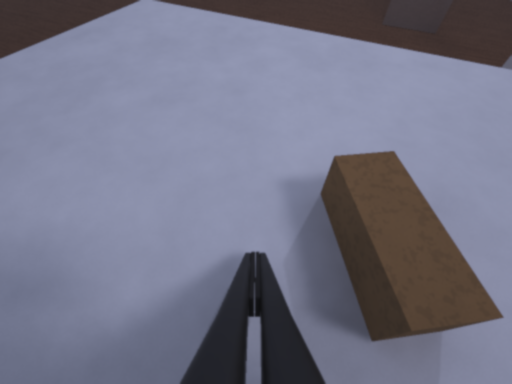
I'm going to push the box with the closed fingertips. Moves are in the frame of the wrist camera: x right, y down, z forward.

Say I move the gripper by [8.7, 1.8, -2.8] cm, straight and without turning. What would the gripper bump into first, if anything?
The box

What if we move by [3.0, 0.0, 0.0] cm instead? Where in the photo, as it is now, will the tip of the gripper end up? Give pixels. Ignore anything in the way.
[313, 259]
